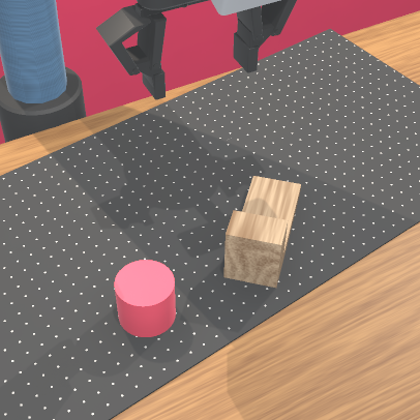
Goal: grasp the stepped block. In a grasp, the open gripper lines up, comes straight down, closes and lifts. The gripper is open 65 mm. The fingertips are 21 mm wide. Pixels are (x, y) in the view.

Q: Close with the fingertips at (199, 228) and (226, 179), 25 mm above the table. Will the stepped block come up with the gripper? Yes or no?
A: No
